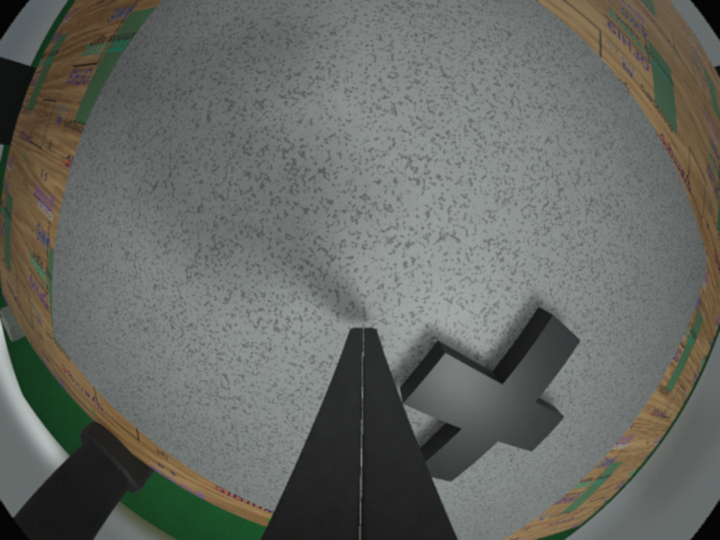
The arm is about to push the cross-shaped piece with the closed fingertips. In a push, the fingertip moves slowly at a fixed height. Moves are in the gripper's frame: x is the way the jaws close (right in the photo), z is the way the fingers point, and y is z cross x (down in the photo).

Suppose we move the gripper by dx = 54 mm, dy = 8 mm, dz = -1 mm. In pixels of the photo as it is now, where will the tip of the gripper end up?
[483, 344]

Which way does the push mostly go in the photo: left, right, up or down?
right

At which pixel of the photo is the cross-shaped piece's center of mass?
[495, 408]

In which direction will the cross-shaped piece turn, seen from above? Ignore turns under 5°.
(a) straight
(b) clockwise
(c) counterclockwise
b
